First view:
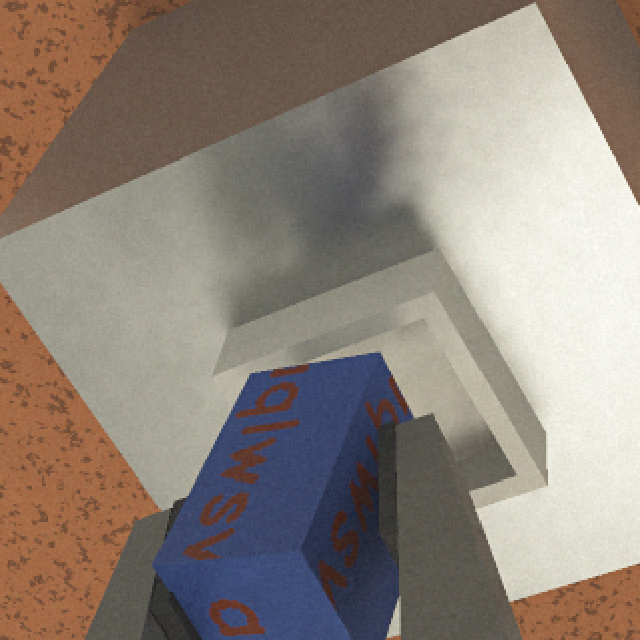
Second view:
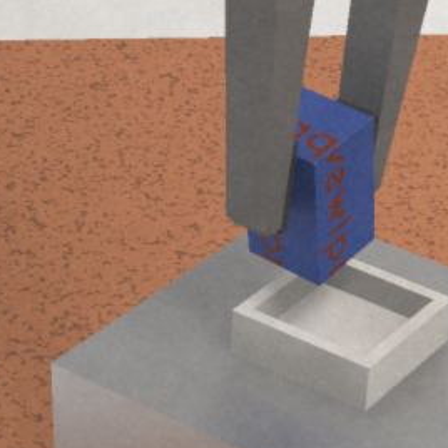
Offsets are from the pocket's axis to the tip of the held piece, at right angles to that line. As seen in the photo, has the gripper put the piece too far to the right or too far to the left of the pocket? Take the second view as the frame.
It has put it too far to the left.
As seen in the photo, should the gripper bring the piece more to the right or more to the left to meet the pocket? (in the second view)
It should bring it more to the right.
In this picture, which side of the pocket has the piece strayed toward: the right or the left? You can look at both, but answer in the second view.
It has strayed toward the left.
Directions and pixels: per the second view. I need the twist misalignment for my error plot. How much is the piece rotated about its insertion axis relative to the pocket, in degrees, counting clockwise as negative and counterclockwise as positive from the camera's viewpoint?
-4°
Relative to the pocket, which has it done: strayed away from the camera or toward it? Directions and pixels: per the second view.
away
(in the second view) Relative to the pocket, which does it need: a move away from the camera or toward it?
toward
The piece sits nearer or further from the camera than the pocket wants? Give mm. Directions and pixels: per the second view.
Further, 5.6 mm.
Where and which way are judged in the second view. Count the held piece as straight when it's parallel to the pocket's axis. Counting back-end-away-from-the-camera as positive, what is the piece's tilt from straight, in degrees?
-10 degrees
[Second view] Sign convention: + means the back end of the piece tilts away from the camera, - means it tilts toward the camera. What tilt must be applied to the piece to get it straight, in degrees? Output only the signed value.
+10
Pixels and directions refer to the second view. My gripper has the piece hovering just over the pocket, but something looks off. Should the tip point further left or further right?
Further left.
